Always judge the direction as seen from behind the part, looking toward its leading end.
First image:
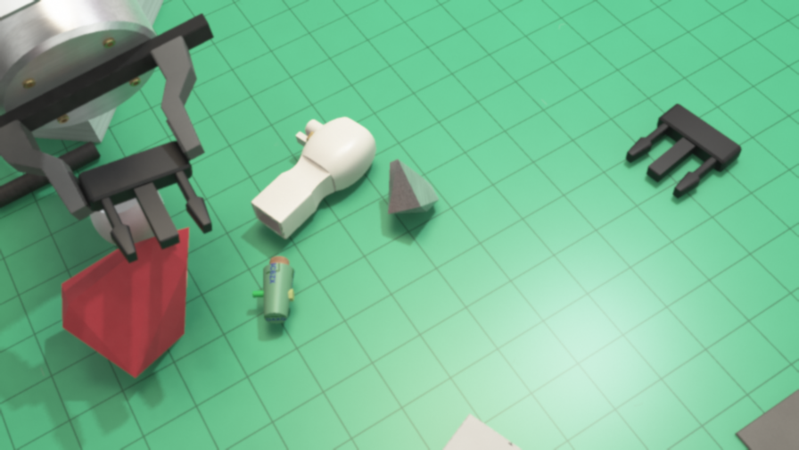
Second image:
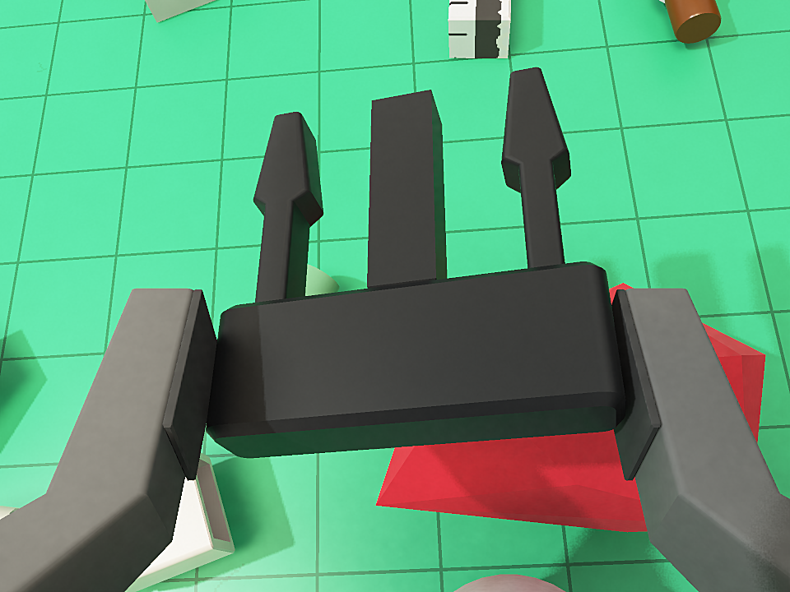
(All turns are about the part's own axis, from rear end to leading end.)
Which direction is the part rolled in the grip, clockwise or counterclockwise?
counterclockwise

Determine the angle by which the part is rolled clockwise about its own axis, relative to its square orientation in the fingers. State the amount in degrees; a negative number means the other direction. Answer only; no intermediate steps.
-14.8
